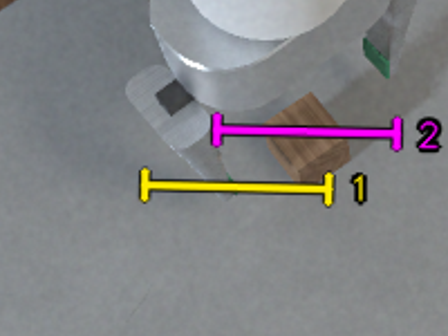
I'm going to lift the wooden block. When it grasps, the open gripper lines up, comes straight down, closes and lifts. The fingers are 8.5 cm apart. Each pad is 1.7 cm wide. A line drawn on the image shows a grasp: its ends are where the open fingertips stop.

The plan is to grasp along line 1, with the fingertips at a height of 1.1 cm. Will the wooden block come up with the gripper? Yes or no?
No
